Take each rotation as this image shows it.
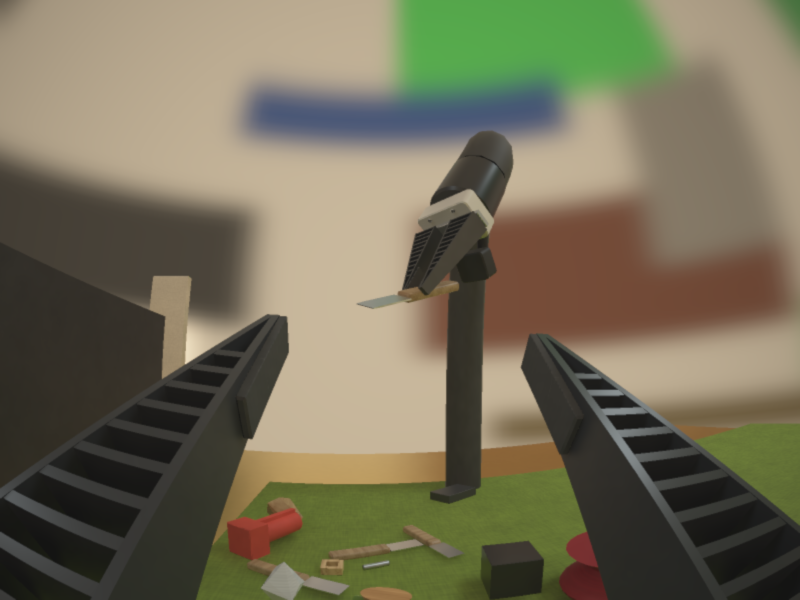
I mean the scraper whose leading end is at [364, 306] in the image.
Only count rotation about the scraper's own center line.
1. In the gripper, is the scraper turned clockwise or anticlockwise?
Clockwise
